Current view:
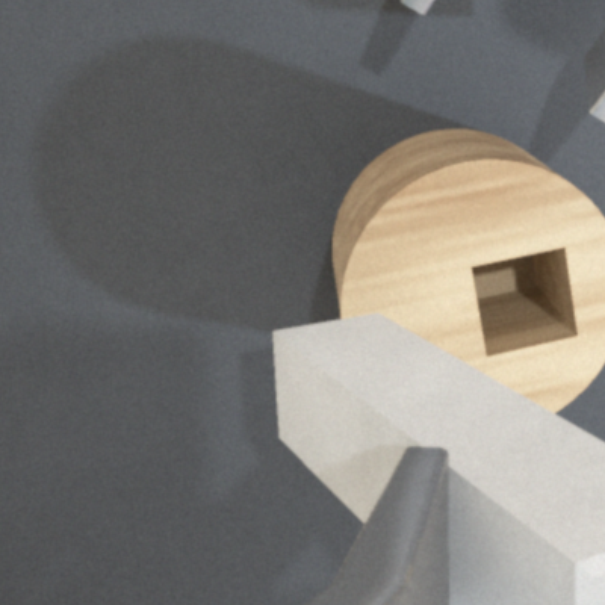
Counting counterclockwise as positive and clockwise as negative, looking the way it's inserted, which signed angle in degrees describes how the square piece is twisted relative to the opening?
-9°
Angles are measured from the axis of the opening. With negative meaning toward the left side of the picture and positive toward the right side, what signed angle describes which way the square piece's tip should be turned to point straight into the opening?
+19°
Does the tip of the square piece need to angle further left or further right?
Further right
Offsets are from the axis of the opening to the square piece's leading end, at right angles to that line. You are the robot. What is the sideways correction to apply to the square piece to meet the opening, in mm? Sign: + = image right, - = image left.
+35.8 mm
